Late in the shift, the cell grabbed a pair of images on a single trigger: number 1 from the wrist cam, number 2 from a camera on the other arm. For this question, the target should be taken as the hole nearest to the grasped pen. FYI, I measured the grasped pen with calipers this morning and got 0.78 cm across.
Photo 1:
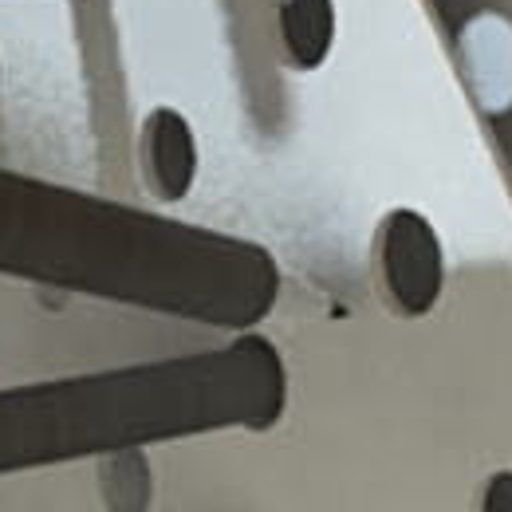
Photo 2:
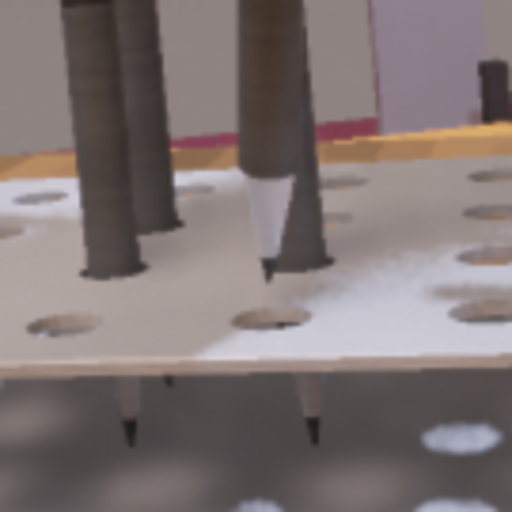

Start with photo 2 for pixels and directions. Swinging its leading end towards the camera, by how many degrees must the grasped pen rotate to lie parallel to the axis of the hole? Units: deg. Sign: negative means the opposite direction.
20.5
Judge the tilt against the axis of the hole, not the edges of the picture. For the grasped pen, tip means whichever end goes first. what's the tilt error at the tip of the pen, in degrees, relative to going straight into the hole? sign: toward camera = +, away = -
-20.5°
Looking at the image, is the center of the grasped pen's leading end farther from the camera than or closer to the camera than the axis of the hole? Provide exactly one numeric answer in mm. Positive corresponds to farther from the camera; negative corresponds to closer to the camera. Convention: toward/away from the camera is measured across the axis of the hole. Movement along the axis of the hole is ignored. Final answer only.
7.3
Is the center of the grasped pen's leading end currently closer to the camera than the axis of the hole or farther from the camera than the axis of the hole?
farther
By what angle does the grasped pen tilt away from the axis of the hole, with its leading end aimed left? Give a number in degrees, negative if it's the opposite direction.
4.7
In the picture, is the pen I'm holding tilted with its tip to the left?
Yes
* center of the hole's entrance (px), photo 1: (405, 262)
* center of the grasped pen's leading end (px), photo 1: (346, 313)
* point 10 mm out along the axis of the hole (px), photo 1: (329, 277)
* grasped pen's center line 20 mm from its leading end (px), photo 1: (227, 281)
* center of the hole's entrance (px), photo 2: (271, 318)
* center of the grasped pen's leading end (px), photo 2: (268, 281)
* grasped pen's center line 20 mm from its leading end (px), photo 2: (269, 145)
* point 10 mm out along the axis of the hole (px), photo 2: (264, 238)
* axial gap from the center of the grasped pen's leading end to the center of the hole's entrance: 2.7 mm
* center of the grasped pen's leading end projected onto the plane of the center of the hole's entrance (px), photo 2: (270, 302)
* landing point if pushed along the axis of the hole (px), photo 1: (366, 309)
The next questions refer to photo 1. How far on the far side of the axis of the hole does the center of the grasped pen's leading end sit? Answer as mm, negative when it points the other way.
6.4
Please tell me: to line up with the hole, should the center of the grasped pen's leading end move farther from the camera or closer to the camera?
closer
